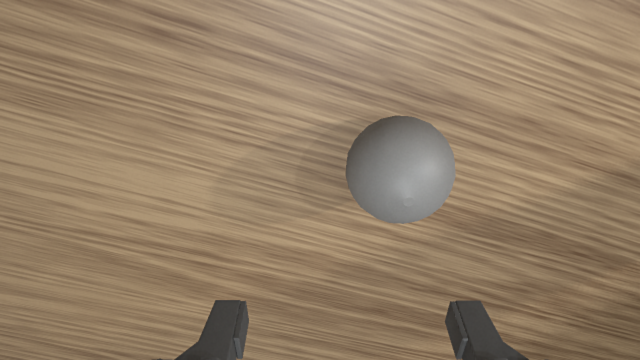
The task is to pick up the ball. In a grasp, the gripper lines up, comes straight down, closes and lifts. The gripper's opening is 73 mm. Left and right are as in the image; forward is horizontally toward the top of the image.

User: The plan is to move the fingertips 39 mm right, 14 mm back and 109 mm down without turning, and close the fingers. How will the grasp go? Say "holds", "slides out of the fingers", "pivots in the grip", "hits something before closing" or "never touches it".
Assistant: holds

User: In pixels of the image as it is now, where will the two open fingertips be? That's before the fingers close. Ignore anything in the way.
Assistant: (340, 178) and (460, 178)

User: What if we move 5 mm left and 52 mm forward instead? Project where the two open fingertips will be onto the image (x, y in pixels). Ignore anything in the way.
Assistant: (213, 195) and (460, 195)

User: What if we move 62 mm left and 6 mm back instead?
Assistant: (83, 320) and (277, 320)
